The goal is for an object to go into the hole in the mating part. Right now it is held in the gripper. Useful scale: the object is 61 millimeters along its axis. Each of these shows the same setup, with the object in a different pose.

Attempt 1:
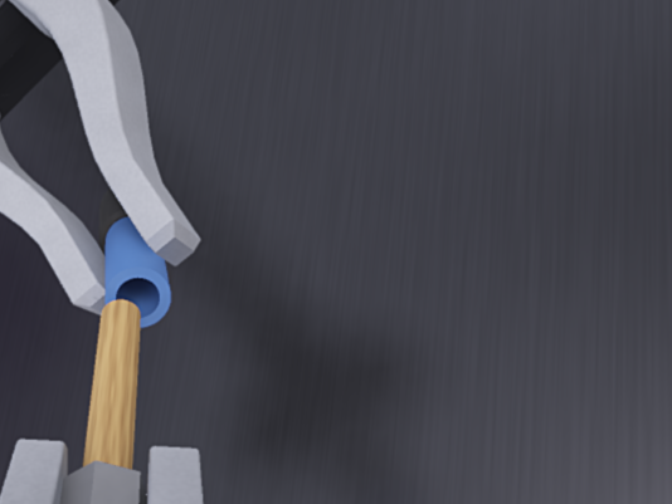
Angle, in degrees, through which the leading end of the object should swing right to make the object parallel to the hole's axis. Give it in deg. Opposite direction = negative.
-5
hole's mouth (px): (137, 298)

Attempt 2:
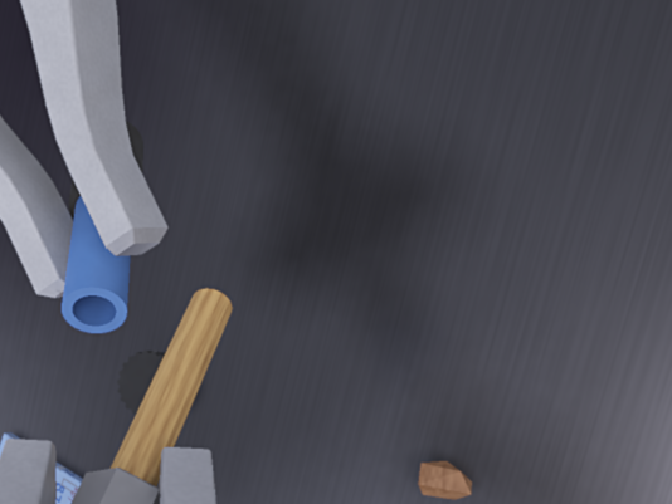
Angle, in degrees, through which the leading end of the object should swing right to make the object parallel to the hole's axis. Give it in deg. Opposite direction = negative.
-19
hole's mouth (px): (94, 311)

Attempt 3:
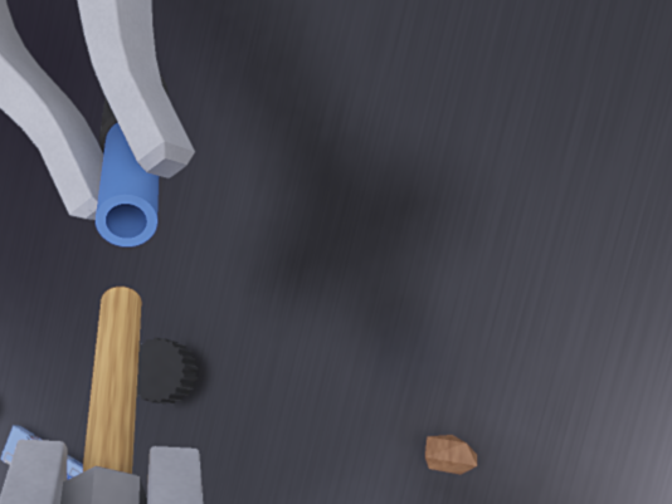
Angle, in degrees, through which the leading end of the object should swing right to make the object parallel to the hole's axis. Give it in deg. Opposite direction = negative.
0
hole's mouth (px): (126, 221)

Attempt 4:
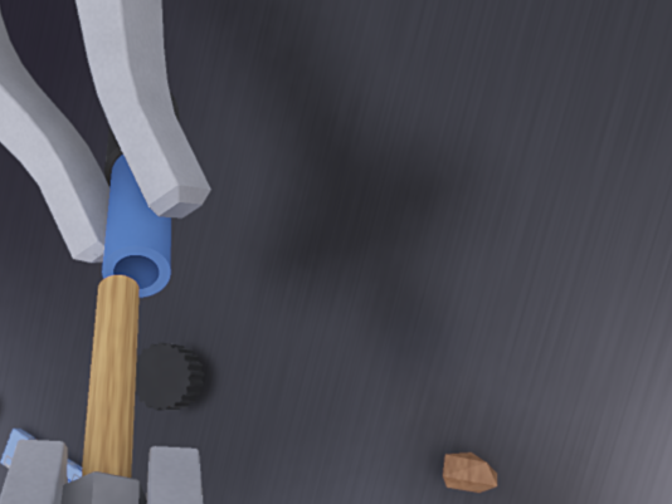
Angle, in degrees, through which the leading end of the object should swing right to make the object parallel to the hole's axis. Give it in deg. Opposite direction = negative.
0
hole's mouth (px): (136, 272)

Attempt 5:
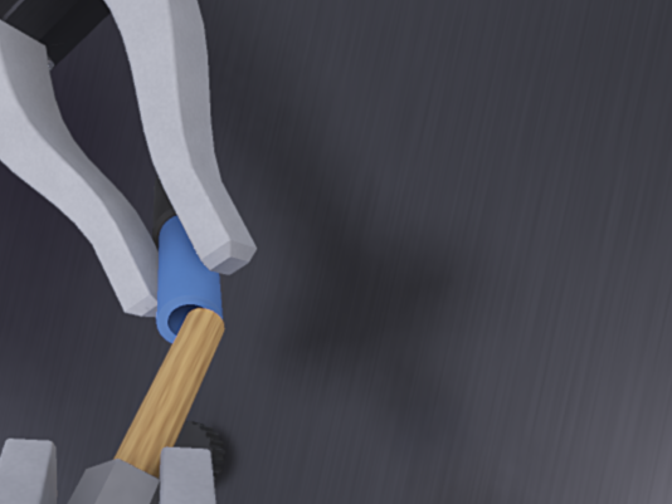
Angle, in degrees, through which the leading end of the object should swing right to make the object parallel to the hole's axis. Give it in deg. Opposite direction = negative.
-18
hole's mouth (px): (189, 321)

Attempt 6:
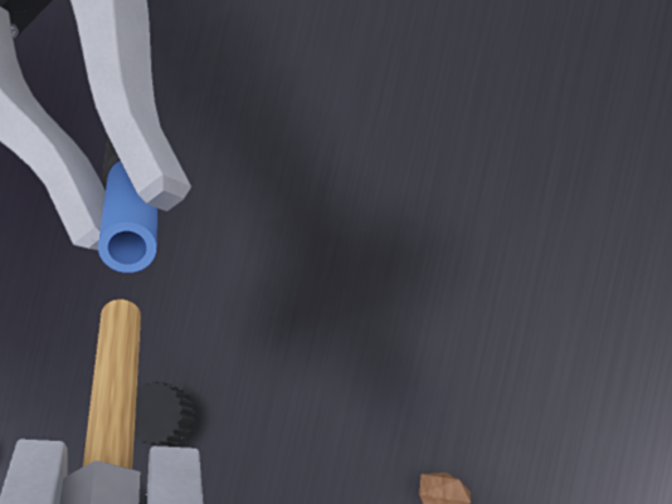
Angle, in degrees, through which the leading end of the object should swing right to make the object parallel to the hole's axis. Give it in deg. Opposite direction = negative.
0
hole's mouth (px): (127, 247)
